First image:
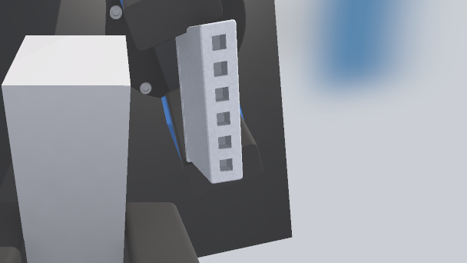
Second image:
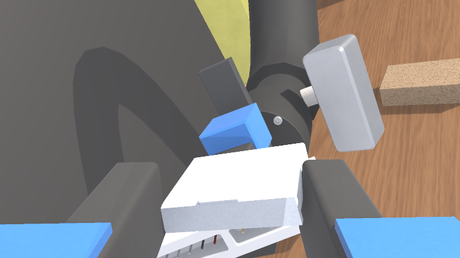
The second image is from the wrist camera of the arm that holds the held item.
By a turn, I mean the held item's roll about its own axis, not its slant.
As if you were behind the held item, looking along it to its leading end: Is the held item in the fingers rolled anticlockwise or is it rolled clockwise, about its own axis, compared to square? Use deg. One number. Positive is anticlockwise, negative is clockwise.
16

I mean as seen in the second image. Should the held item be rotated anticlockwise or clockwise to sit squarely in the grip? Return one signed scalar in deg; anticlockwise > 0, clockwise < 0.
-16

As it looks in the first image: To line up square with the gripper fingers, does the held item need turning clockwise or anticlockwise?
Anticlockwise

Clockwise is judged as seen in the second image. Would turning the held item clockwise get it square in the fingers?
Yes
